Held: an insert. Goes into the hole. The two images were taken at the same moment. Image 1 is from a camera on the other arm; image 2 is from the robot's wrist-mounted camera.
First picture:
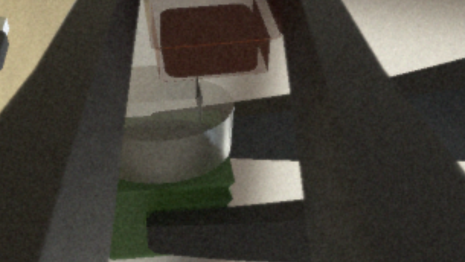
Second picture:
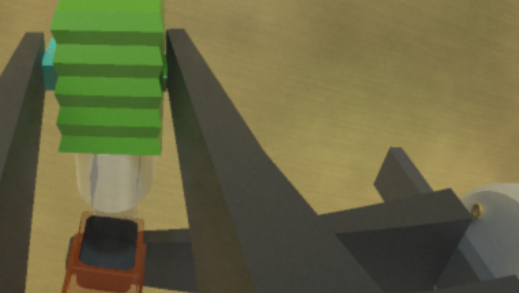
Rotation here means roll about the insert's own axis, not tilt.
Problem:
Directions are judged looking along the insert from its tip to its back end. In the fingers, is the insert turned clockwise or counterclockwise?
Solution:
Counterclockwise
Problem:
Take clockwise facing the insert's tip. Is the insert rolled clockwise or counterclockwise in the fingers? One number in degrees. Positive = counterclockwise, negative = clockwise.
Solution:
+6
